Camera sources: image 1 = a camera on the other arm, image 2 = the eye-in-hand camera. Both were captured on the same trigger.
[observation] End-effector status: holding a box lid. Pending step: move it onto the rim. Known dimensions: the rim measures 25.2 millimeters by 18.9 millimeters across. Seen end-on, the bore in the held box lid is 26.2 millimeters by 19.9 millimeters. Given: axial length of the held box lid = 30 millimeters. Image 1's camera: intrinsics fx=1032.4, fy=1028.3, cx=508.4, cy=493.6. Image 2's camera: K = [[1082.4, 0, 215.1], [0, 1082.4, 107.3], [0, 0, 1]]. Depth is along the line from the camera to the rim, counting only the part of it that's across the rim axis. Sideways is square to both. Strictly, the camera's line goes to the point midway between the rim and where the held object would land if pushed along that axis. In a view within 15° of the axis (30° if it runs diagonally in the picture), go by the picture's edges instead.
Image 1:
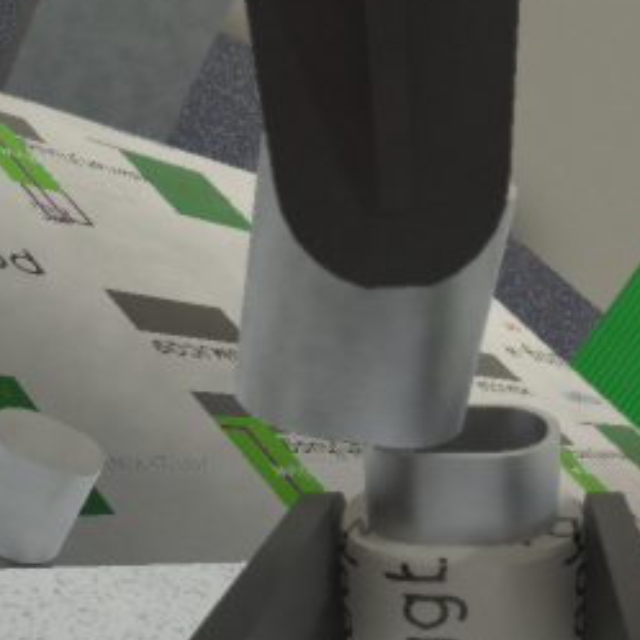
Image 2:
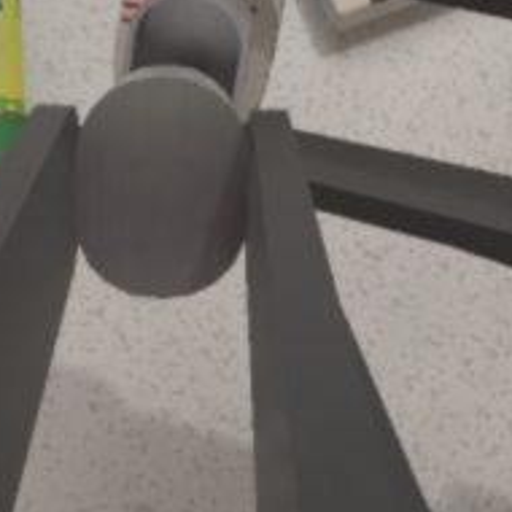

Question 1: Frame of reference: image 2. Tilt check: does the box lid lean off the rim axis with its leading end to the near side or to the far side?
Far side
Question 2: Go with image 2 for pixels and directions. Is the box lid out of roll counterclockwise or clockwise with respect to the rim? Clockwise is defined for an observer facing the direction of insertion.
Counterclockwise
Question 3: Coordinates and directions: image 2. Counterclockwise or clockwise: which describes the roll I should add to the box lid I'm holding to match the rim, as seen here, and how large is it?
Clockwise, 8.9°.
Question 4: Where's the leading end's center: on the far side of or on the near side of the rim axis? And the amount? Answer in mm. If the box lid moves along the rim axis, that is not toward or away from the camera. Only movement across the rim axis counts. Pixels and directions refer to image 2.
Far side, 13.5 mm
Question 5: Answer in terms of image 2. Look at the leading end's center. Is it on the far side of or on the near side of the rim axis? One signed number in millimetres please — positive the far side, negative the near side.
+13.5
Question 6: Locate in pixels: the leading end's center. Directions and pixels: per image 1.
(350, 401)
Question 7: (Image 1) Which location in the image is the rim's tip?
(461, 428)
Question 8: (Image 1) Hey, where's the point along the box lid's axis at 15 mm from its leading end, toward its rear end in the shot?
(370, 290)
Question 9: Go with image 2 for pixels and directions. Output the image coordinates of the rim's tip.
(183, 67)
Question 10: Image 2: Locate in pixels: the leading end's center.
(165, 157)
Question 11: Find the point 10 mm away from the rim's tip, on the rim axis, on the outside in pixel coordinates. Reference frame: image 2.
(175, 84)
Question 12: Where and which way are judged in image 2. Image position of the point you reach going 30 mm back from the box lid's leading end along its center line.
(162, 188)
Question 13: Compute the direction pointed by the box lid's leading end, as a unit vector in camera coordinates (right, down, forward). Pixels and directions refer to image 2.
[-0.03, -0.09, 1.00]
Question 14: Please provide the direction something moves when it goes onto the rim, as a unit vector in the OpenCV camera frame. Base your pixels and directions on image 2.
[0.10, -0.29, 0.95]
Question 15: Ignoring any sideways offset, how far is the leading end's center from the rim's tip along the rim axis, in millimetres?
3.5 mm
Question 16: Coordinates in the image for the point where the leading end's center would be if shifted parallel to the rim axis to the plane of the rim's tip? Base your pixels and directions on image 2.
(168, 149)
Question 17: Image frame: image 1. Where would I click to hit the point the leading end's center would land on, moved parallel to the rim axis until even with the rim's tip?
(352, 427)
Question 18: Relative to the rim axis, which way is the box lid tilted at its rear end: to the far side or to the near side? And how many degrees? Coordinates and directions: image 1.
Near side, 6.8°
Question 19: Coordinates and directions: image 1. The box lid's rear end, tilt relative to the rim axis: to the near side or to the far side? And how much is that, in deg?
Near side, 6.8°
